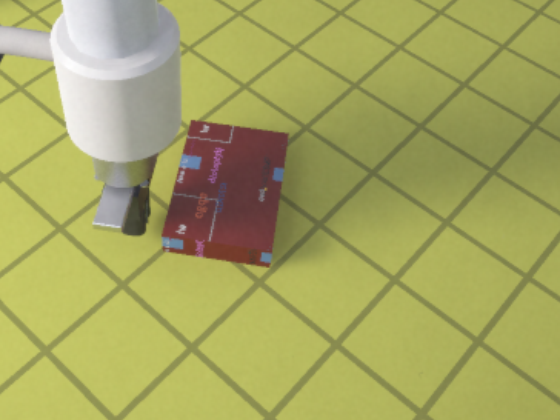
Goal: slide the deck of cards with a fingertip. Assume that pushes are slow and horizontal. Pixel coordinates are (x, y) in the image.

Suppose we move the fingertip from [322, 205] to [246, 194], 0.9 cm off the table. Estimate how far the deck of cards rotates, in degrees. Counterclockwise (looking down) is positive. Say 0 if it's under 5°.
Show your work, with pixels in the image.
In the image, it goes mostly left.
The center of mass is at [228, 189].
The push's line passes through the center of mass.
Pushing left, through the center of mass, slides it with almost no turn.
Answer: 0
